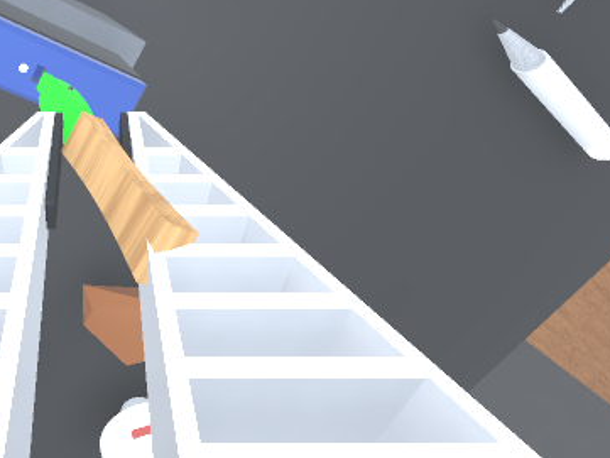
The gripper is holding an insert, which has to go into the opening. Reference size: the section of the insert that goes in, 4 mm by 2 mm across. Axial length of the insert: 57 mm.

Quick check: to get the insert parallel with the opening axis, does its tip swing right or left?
right

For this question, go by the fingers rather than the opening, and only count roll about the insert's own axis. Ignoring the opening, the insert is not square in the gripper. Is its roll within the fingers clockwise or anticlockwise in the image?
Clockwise

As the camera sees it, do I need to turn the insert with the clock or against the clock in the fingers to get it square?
against

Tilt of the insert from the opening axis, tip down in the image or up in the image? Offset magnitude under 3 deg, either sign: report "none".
up

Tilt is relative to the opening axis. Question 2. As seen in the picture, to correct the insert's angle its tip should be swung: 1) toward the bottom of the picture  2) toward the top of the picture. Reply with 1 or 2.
1

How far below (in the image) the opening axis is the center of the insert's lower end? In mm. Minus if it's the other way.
-1.3

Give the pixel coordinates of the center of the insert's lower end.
[43, 81]

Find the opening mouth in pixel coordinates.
[38, 74]

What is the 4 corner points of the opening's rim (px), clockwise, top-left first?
[38, 64], [46, 68], [39, 84], [30, 80]

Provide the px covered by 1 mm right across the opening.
4.2

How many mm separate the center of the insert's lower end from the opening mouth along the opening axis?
Can't tell exactly when looking along the axis: about 8 to 20 mm. A side view would settle it.

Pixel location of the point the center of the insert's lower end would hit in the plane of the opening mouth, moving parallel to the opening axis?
[40, 68]
